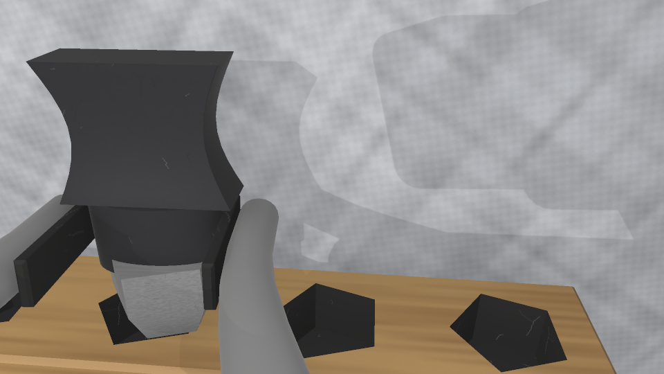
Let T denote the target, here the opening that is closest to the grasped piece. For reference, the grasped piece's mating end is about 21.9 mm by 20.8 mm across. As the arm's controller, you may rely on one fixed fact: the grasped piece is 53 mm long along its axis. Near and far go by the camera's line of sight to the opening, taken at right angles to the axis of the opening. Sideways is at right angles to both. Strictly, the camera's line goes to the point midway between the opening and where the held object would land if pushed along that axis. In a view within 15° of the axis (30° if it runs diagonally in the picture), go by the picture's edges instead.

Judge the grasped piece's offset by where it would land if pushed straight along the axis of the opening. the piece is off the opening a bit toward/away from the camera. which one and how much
toward, 4.3 mm
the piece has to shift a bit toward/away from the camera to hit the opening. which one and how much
away, 4.3 mm
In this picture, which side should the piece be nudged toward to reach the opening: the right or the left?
It should be nudged toward the left.
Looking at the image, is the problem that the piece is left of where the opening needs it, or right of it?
It's right of it.
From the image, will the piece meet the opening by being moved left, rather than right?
Yes
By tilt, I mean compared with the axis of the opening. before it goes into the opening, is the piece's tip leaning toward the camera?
yes
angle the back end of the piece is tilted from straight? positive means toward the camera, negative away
-3°
